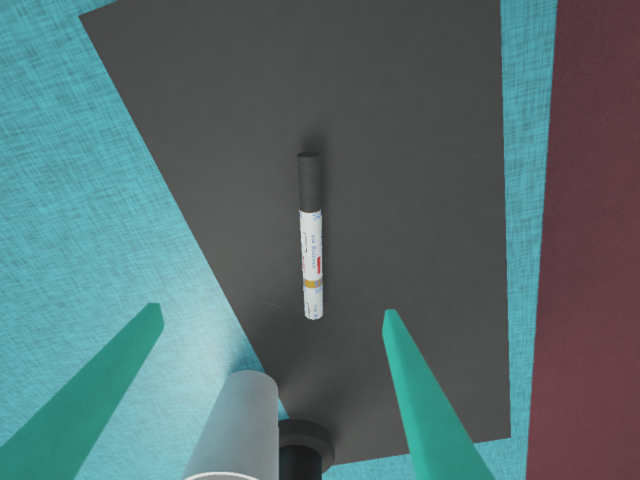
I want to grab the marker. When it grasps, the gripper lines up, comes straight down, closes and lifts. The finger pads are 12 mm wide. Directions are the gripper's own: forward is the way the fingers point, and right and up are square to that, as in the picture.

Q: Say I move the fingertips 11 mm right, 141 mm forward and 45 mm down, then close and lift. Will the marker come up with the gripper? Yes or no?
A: Yes
